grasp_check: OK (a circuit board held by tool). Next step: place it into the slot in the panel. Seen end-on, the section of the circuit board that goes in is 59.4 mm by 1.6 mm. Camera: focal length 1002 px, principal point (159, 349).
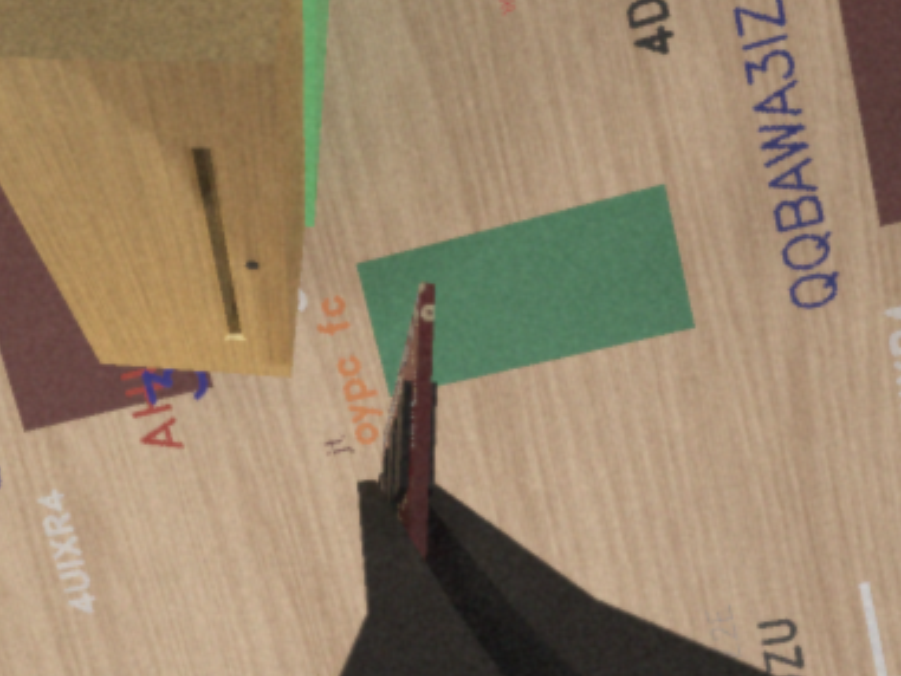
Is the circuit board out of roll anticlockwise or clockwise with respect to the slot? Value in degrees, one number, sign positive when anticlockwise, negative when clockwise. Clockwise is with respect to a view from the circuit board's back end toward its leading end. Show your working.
Across its leading end, its midline runs from (398, 373) to (410, 373)
Matched to the slot, that would run from (398, 373) to (410, 373)
So it's rolled about 0°
=> 0

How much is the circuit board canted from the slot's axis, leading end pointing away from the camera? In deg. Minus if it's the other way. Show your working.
If it were straight, the circuit board would be seen about 70° from end-on
It's seen about 70° from end-on
Its back end leans 70 - 70 = 0°
=> 0
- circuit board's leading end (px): (404, 373)
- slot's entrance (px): (220, 262)
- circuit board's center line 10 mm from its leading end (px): (401, 444)
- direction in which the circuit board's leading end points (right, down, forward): [0.12, -0.93, 0.34]
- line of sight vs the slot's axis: 65°
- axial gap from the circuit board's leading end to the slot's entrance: 14.8 mm
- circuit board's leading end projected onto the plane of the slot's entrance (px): (408, 275)
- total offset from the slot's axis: 26.7 mm
